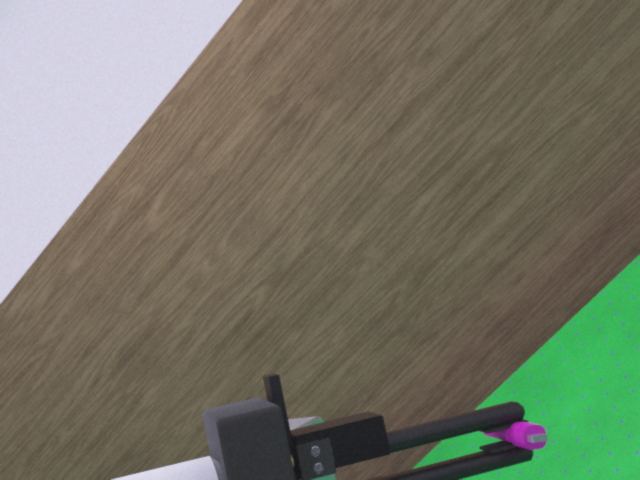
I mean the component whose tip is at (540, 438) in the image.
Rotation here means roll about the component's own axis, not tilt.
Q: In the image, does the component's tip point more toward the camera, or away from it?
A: toward

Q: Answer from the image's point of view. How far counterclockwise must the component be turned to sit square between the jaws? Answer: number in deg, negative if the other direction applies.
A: 6

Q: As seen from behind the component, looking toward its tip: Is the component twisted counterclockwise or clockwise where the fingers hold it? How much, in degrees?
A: 6° counterclockwise
